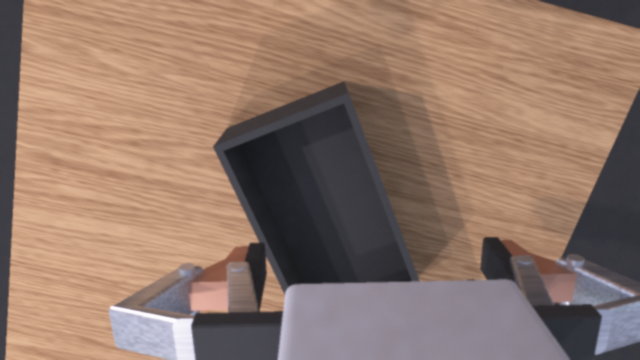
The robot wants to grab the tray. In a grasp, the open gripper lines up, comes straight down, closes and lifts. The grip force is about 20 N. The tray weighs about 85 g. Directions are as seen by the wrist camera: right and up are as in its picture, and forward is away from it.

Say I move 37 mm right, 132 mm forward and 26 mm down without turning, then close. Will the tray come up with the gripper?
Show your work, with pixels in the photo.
Open fingertips: (351, 266) and (471, 263)
Their height above the table: 24 mm
Way in: clear.
The fingers overlap it by 18 mm from their tips.
Width at the pads: 7 mm
Once gripped, the pads press on it head-on.
Weight: about 85 g
Center of mass: (328, 216), 56 mm horizontally from the middle of where it's gripped
The pads can hold that.
Answer: Yes

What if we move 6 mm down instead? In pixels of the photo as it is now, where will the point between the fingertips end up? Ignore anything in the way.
(373, 274)

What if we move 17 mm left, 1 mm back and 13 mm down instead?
(322, 294)

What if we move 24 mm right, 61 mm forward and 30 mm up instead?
(411, 169)

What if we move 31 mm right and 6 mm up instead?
(465, 237)

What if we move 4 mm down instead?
(373, 268)

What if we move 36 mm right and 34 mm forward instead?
(454, 242)

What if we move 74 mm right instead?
(593, 255)
